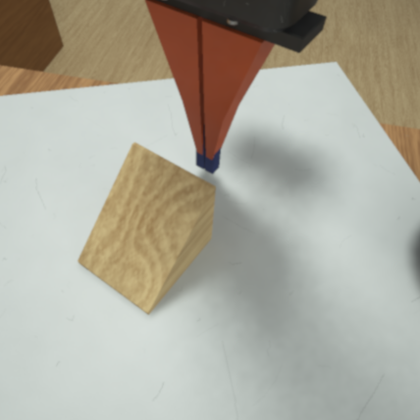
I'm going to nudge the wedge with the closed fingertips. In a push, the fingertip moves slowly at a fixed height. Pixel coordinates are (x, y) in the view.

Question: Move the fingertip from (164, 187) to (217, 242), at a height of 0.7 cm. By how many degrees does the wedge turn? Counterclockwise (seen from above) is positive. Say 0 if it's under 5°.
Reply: -10
